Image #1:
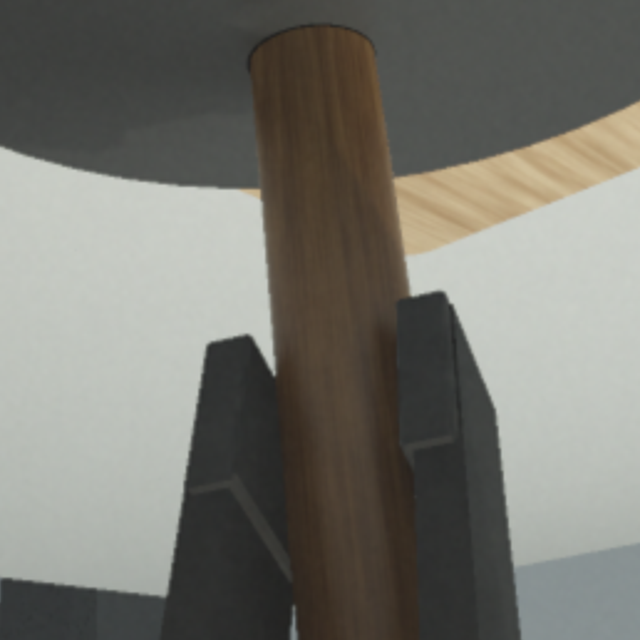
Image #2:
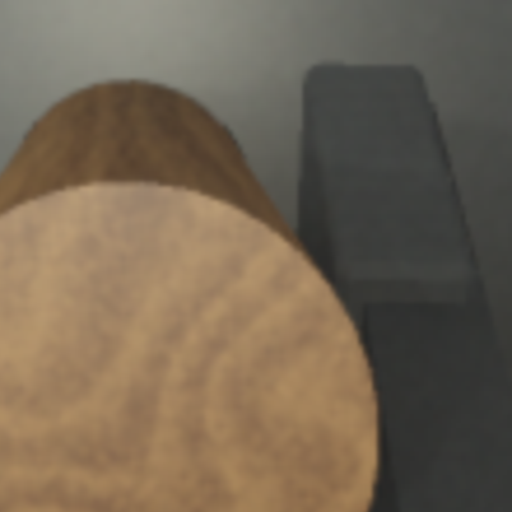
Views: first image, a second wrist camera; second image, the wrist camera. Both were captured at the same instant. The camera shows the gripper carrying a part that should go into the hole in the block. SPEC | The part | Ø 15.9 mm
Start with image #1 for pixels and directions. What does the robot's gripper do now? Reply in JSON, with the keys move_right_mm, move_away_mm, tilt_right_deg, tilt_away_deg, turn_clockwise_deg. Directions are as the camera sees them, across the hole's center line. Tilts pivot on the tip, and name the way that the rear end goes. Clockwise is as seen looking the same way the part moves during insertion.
{"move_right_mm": -0.1, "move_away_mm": -0.1, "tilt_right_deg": 0, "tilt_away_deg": 0, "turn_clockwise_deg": 0}
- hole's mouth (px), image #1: [311, 60]
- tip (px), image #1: [312, 61]
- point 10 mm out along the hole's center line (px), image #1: [319, 129]
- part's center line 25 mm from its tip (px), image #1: [334, 245]
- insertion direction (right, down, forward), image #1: [-0.13, -0.83, 0.54]
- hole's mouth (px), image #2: [129, 201]
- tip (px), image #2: [128, 199]
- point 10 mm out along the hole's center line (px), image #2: [129, 218]
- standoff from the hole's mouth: 0 mm
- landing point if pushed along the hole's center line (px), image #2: [128, 198]
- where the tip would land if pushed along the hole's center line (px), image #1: [312, 60]
